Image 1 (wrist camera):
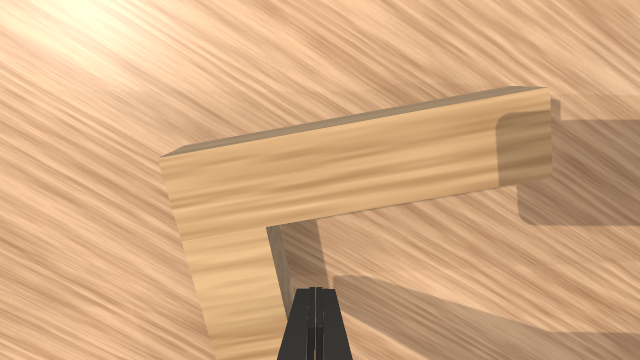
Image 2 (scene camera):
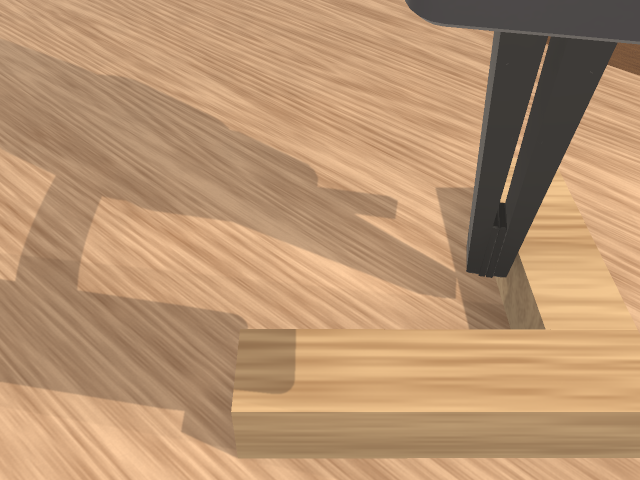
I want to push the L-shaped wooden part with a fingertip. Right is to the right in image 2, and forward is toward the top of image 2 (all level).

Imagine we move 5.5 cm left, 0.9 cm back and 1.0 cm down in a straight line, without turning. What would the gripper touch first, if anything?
Nothing
